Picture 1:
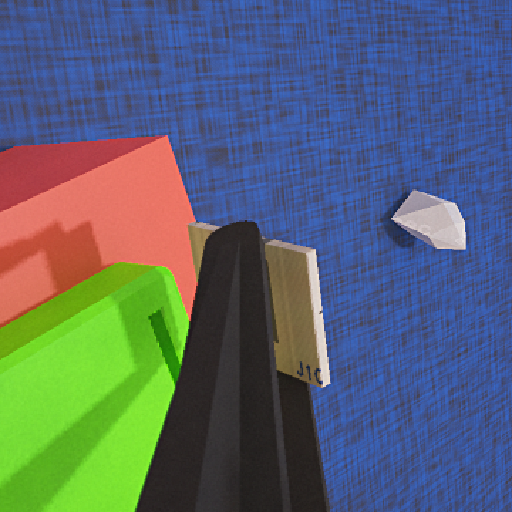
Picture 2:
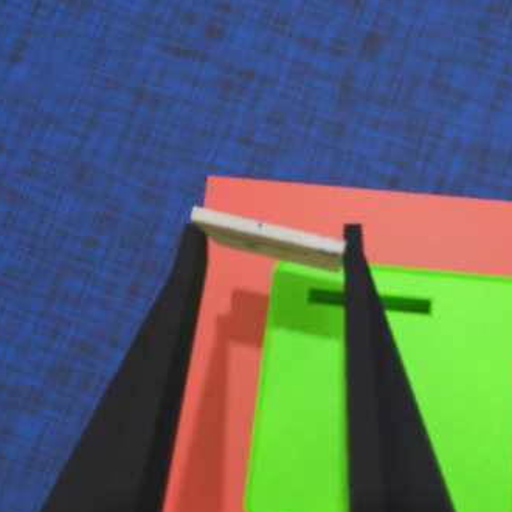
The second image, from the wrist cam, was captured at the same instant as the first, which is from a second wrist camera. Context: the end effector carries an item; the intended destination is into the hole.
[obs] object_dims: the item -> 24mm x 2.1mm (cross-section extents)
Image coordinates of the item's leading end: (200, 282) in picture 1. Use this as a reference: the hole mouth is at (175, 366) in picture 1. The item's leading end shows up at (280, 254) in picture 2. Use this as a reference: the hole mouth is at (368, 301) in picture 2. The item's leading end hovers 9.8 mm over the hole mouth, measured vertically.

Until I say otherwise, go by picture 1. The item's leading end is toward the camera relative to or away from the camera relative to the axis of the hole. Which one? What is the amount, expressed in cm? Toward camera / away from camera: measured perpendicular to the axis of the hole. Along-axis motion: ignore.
0.63 cm toward

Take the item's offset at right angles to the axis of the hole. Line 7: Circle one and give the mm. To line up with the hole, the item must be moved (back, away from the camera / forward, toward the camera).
Back, away from the camera, 6.3 mm

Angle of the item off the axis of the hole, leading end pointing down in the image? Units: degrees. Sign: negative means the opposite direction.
-6.8

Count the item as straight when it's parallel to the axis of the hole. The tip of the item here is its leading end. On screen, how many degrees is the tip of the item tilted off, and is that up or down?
6.8°, up
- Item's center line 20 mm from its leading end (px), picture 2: (273, 240)

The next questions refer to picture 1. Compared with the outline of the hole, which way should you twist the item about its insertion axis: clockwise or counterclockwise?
Twist it counterclockwise.

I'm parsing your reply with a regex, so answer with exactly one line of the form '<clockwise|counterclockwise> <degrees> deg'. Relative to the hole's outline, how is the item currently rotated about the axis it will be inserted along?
clockwise 7.1 deg
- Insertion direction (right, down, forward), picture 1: [-0.72, -0.08, 0.69]

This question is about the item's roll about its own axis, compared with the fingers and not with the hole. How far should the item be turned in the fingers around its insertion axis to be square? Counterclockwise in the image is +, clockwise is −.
13.2°

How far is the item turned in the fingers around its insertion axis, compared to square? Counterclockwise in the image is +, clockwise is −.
-13.2°
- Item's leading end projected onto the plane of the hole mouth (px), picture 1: (169, 278)
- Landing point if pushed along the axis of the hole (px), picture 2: (286, 265)
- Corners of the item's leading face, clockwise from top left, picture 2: (220, 235), (342, 263), (339, 274), (218, 246)
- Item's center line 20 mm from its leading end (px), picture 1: (270, 305)
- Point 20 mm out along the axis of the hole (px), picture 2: (366, 283)
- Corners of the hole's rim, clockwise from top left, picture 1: (150, 317), (161, 310), (199, 412), (189, 420)

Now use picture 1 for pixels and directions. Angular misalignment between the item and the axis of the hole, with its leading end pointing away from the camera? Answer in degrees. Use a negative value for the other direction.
1.2
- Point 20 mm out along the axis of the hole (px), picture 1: (242, 384)

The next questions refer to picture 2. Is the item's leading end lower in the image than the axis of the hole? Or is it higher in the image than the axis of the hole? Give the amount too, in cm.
0.76 cm higher

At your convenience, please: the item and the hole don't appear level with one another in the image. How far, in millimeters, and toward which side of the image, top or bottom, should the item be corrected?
Toward the bottom, 7.6 mm
